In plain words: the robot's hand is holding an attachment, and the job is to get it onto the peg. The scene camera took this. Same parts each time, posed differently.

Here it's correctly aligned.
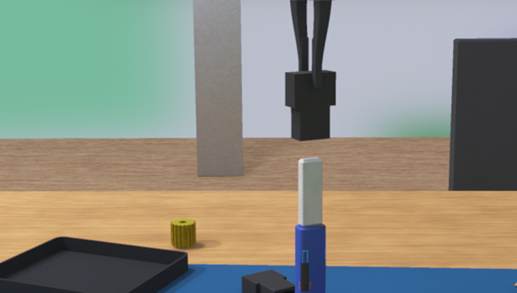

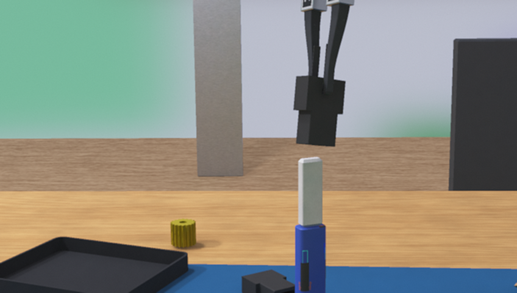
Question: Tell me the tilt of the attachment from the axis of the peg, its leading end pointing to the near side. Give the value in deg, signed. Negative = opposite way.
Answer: 12
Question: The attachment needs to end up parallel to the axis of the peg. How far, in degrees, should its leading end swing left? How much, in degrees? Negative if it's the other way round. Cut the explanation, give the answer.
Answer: -5
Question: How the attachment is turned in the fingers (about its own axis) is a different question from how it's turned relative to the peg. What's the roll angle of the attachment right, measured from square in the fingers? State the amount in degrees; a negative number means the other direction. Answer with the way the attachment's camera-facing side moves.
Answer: 5
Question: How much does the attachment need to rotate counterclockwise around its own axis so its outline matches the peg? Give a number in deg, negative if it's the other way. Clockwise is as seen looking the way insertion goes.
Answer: -9
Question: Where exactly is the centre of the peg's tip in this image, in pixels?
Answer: [310, 158]
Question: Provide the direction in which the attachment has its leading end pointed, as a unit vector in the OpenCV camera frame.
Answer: [-0.08, 1.00, -0.01]
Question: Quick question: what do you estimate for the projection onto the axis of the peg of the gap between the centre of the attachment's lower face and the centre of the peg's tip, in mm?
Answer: 11

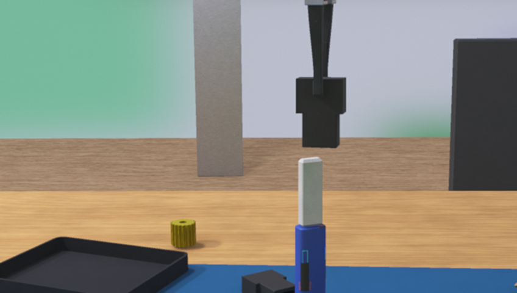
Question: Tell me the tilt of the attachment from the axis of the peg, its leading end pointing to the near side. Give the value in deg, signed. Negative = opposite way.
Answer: 1
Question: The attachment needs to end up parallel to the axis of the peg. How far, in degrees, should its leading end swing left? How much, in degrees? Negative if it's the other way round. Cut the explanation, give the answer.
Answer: 0
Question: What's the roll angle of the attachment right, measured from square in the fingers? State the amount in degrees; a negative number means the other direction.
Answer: 0
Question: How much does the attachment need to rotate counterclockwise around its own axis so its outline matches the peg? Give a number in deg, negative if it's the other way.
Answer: 38
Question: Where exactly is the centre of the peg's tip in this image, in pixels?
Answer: [310, 158]
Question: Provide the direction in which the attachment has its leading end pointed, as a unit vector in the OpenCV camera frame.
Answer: [0.01, 0.99, 0.17]
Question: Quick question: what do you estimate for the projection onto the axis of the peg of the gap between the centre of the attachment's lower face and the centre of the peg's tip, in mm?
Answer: 12

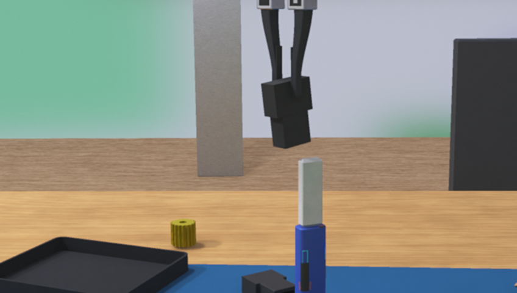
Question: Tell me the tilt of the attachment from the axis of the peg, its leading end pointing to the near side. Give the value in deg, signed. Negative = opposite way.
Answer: -3
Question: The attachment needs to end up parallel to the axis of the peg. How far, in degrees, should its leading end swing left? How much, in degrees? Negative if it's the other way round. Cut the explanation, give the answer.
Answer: 6
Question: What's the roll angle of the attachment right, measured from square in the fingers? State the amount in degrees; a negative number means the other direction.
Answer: -3
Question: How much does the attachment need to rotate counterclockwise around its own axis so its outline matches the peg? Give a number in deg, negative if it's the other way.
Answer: -12
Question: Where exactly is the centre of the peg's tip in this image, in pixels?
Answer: [310, 158]
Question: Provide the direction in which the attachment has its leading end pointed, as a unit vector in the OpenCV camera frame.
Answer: [0.11, 0.96, 0.24]
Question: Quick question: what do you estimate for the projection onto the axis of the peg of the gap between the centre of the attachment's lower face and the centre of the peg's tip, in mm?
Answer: 9

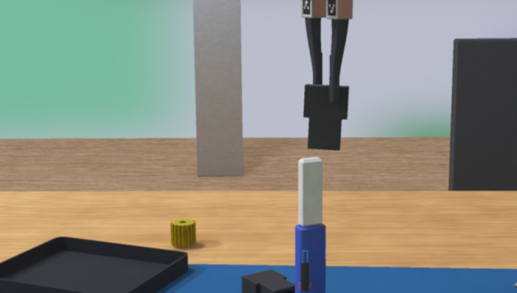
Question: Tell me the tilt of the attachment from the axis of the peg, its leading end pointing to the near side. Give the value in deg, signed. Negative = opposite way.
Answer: 2
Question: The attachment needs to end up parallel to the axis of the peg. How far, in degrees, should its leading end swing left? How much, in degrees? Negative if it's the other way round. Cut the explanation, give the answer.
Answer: -3
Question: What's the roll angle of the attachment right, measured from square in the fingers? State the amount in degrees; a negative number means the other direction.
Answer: -32
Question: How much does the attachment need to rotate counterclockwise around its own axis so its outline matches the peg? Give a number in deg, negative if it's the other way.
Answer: 32
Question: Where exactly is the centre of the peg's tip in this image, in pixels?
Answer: [310, 158]
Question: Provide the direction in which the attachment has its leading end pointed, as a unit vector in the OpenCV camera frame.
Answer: [-0.04, 0.99, 0.15]
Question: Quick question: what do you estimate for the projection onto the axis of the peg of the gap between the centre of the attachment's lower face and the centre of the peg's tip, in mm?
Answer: 1

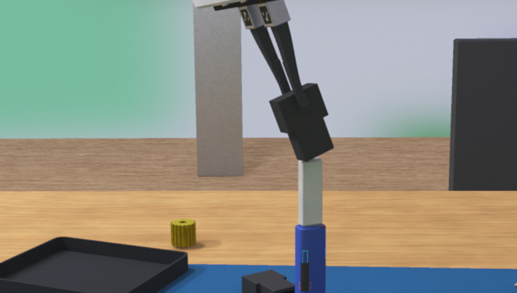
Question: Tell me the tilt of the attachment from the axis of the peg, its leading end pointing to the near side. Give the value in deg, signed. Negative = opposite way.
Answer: -5
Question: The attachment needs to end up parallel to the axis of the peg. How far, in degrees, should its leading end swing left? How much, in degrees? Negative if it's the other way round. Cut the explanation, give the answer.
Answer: 20
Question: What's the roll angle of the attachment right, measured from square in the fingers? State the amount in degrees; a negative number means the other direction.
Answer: 0
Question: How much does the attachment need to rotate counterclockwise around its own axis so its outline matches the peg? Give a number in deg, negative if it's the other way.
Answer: 0
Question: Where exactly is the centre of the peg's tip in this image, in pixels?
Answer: [310, 158]
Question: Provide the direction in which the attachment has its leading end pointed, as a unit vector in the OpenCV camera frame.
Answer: [0.35, 0.91, 0.24]
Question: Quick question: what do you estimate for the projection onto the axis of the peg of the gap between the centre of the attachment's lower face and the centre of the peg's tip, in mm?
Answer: 5

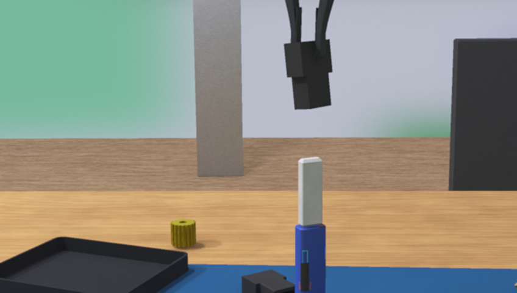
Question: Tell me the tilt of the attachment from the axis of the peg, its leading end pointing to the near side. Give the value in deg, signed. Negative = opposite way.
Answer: 4
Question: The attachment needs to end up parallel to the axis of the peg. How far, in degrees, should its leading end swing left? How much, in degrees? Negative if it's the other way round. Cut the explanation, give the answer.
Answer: 5
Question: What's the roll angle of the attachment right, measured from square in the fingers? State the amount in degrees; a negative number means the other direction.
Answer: -2
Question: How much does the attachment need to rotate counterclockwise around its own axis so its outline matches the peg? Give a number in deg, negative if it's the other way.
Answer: -22
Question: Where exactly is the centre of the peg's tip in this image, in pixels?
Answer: [310, 158]
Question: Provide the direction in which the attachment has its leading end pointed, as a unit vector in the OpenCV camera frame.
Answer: [0.10, 0.99, 0.12]
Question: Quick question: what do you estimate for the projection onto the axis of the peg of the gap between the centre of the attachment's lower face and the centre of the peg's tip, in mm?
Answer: 35

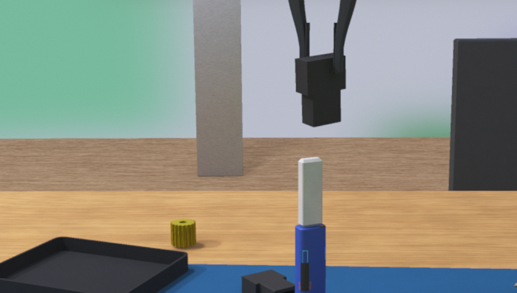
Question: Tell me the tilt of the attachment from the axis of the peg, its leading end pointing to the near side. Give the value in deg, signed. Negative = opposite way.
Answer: -6
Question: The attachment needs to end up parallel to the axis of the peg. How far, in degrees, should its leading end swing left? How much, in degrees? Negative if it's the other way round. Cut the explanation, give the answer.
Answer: 1
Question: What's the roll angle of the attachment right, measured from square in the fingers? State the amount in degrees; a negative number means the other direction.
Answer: -30
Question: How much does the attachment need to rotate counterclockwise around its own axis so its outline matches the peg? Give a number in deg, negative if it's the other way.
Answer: -6
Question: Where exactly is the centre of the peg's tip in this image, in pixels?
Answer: [310, 158]
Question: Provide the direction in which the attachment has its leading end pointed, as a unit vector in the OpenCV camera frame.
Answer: [0.04, 0.96, 0.29]
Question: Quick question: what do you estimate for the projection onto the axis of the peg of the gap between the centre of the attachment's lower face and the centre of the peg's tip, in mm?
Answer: 25
